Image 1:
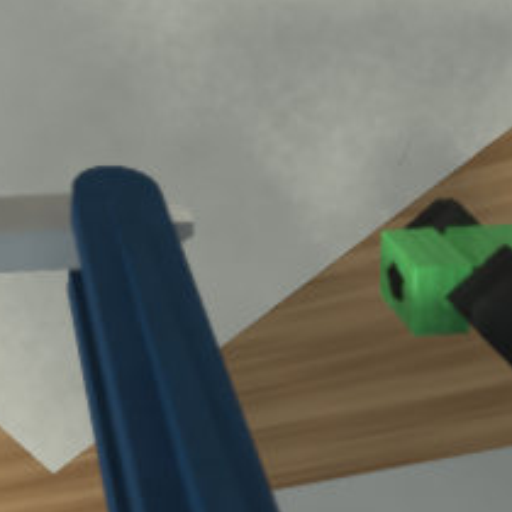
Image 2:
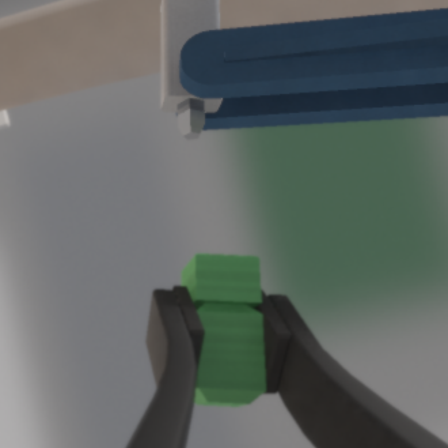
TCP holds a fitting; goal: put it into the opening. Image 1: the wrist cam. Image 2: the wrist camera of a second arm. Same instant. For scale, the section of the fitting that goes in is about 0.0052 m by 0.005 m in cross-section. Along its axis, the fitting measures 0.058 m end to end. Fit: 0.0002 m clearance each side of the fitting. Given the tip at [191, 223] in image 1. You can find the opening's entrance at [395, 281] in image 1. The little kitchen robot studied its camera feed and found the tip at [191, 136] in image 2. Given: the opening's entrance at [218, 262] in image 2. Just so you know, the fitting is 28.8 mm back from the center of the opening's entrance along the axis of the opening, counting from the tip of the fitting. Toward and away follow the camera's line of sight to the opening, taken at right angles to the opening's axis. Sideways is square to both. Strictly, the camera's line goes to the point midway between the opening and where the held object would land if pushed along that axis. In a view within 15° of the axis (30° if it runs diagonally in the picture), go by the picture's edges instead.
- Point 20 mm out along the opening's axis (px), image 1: [256, 288]
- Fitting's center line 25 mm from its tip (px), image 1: [16, 232]
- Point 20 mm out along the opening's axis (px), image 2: [215, 156]
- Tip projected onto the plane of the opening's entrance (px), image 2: [194, 276]
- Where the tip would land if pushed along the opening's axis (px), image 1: [391, 214]
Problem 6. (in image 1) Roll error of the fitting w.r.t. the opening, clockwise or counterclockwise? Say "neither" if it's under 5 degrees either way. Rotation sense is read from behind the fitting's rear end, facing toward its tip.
neither
